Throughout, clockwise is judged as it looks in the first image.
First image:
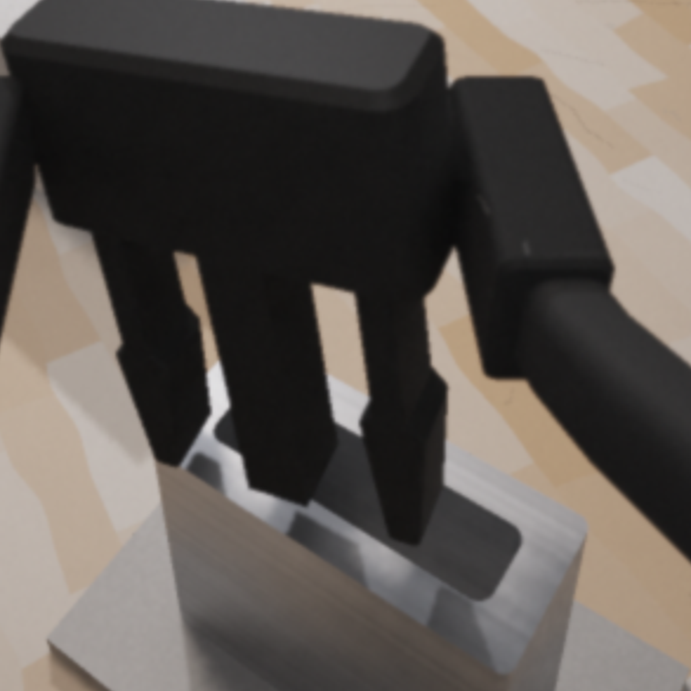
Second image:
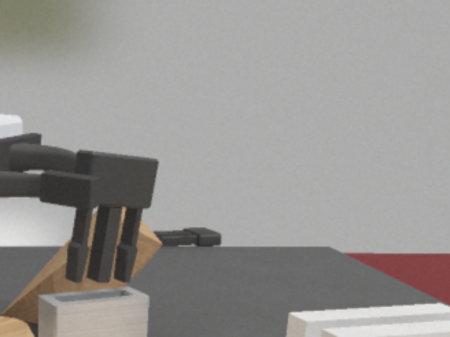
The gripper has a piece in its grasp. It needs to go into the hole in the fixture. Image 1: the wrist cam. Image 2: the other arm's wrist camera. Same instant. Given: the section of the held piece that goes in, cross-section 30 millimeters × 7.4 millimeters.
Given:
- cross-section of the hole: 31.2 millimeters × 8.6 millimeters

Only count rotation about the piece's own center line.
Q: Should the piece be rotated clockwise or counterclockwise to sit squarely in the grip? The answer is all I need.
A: Counterclockwise
